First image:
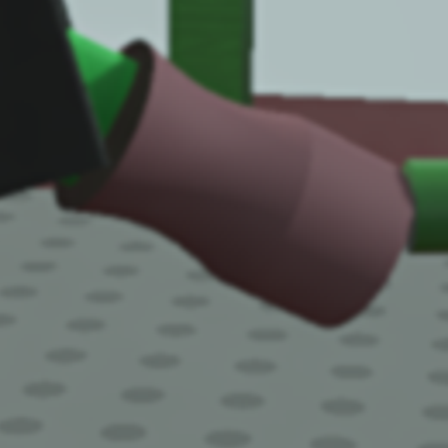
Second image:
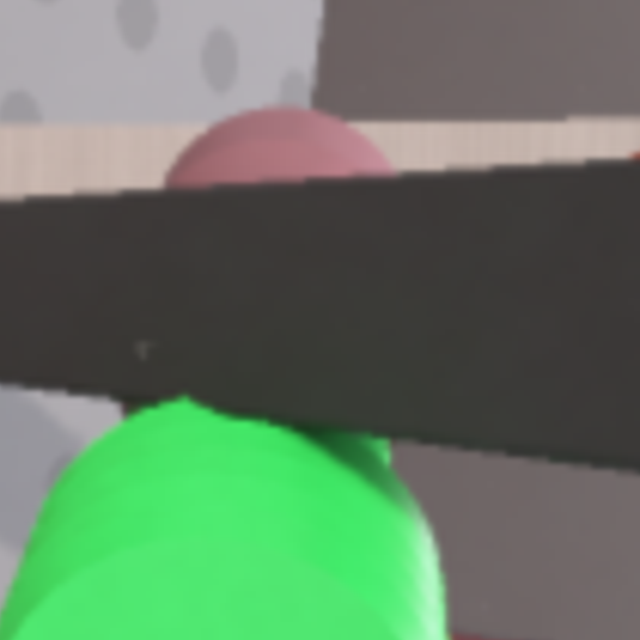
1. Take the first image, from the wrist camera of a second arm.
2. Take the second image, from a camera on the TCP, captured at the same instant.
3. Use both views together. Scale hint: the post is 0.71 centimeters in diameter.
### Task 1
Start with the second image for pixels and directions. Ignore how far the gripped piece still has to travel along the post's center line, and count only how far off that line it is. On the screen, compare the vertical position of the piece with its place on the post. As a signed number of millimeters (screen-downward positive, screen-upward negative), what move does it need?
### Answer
+1.0 mm
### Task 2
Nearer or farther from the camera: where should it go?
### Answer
nearer
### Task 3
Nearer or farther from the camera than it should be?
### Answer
farther
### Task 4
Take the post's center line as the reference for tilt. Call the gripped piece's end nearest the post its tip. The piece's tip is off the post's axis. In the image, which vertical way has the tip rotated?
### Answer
Up
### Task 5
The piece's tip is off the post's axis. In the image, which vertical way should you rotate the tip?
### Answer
Down
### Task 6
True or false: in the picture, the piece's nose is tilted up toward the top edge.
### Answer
True
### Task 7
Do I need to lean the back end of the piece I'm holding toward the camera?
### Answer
No.
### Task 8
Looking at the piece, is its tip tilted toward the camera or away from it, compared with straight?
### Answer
away
